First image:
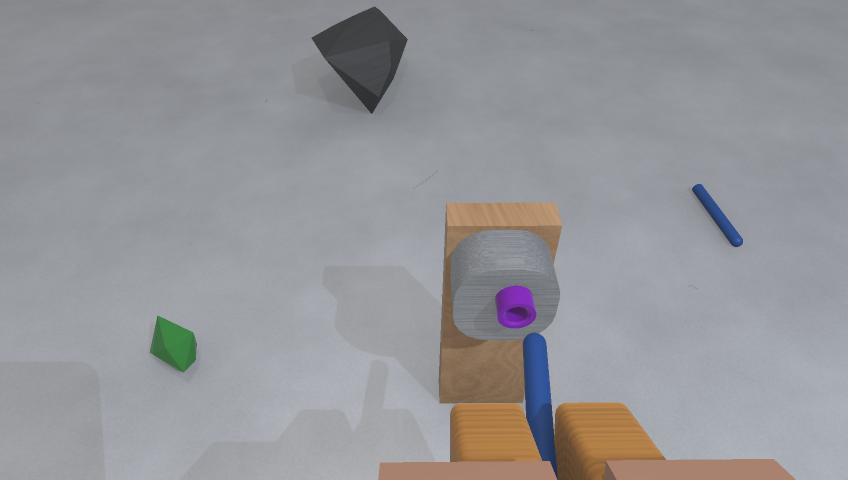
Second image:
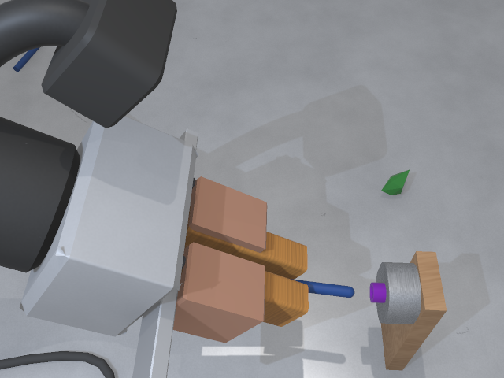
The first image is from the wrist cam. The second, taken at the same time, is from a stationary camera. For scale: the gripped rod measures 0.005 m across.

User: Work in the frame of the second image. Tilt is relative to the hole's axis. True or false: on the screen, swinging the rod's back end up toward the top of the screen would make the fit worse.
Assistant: True
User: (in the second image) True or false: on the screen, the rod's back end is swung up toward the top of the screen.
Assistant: True
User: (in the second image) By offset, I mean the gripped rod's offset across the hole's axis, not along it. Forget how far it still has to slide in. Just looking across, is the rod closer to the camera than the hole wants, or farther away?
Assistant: closer
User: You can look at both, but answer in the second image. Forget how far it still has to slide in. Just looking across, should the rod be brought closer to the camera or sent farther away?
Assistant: farther away
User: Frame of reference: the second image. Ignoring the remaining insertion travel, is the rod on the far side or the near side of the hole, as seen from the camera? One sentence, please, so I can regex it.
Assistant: It is on the near side.
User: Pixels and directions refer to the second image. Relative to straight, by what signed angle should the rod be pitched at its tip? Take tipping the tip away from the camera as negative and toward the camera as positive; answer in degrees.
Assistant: -3°
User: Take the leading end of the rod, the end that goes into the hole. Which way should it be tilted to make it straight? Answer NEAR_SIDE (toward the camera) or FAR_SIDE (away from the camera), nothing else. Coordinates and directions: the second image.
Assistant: FAR_SIDE
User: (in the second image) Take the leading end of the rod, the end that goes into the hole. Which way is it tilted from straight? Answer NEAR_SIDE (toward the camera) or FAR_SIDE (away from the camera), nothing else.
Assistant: NEAR_SIDE
